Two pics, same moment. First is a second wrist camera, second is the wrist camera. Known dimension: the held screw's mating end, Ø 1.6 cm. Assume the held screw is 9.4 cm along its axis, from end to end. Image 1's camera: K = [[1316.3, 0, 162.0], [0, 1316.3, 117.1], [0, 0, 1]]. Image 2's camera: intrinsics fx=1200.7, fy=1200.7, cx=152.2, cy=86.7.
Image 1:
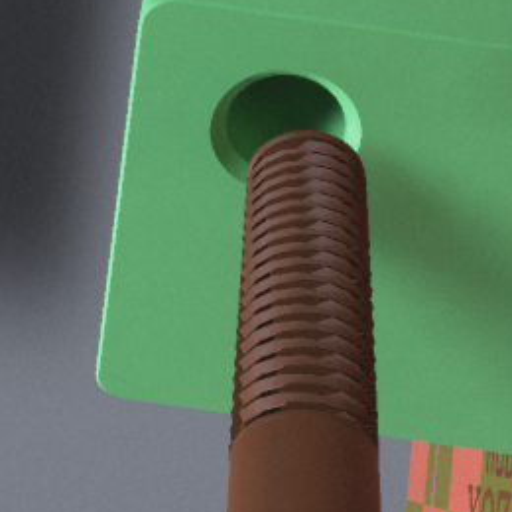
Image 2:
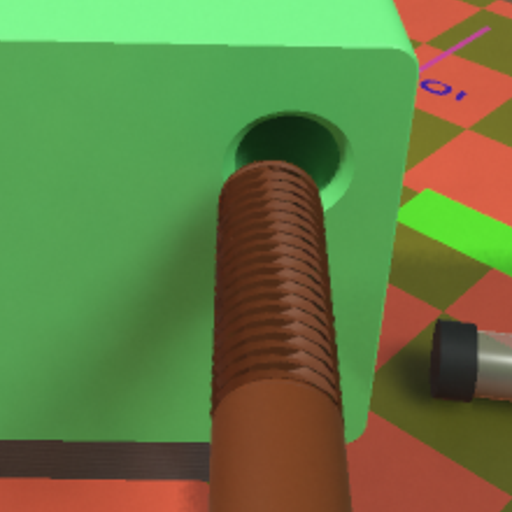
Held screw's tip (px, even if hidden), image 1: (306, 173)
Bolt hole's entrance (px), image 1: (285, 133)
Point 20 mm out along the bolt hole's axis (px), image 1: (283, 225)
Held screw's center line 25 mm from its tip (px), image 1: (305, 309)
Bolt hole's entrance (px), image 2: (288, 167)
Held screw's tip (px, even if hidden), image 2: (269, 201)
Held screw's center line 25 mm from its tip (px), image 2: (273, 308)
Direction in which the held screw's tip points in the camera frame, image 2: [0.07, -0.49, 0.87]
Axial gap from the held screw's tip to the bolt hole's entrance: 4.2 mm
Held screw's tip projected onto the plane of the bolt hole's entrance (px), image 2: (267, 185)
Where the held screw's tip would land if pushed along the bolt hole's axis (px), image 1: (306, 155)
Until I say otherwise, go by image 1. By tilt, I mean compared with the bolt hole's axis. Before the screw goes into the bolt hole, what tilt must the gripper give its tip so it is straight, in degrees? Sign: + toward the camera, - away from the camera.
-4°
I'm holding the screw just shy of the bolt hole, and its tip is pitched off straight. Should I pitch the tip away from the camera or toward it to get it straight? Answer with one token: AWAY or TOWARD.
AWAY
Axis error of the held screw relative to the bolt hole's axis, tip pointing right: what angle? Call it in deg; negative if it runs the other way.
1
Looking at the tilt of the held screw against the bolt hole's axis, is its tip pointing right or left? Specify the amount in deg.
1° right
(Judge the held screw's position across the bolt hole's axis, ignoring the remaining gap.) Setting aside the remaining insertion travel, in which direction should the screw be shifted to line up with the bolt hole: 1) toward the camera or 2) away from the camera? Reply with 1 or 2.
1
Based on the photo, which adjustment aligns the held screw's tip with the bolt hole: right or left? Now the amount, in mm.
2.8 mm left
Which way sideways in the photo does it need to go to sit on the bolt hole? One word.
left
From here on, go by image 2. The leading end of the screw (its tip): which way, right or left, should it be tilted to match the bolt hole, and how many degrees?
Left, 4°
